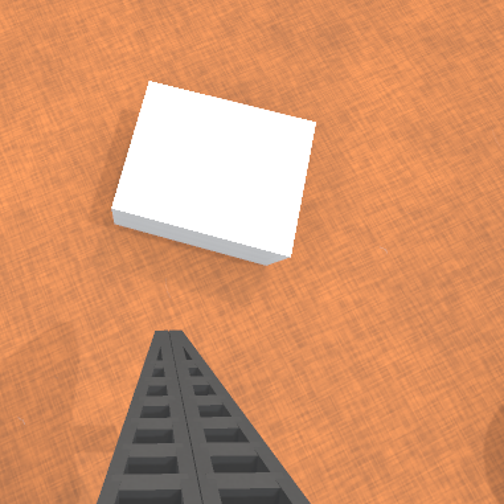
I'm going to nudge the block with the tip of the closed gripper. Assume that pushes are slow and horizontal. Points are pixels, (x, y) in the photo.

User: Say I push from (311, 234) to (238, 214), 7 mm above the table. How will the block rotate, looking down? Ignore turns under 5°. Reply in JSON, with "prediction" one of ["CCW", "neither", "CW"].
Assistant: {"prediction": "CW"}
